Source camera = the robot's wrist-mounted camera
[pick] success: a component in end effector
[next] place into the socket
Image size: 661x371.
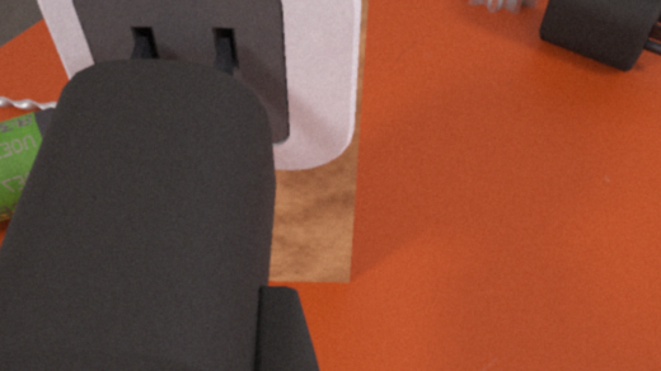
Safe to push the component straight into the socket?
Yes. It's lined up and straight, so slide it straight in.

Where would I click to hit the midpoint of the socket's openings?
(191, 74)

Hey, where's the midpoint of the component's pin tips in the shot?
(192, 78)

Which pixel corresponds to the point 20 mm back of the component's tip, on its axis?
(172, 168)

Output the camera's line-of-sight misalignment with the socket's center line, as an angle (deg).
42 degrees

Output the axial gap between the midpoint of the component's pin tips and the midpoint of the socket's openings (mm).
1 mm

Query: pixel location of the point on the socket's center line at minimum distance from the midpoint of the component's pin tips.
(190, 80)

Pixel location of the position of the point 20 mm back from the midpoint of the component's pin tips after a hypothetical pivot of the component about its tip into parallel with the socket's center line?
(172, 169)

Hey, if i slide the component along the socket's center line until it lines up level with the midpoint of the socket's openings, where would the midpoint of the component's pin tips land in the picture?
(193, 72)
